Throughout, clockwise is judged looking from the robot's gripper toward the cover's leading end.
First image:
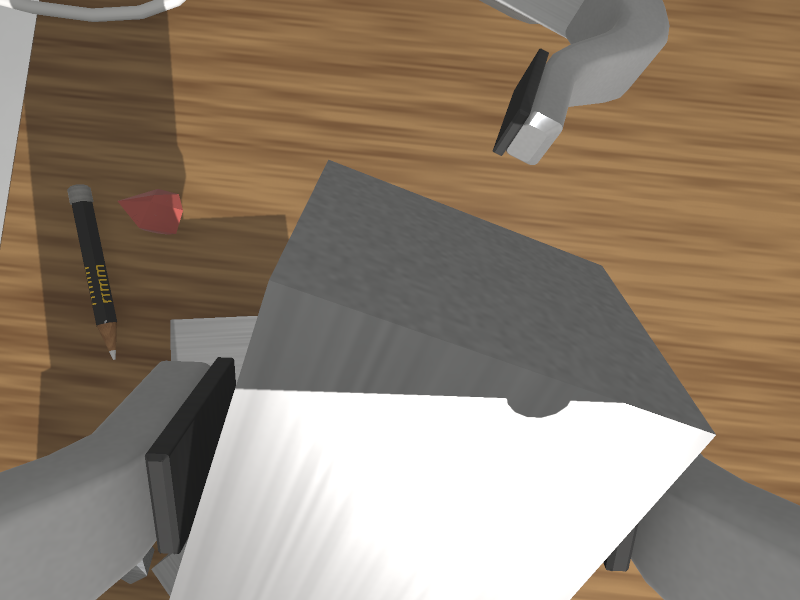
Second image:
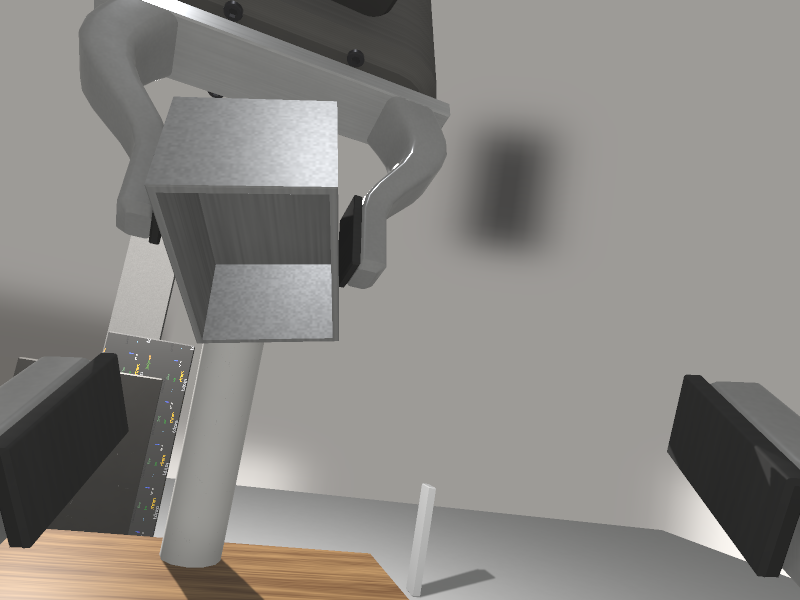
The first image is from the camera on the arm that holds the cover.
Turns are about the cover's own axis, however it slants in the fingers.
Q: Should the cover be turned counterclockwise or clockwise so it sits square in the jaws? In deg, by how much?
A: counterclockwise, 20°
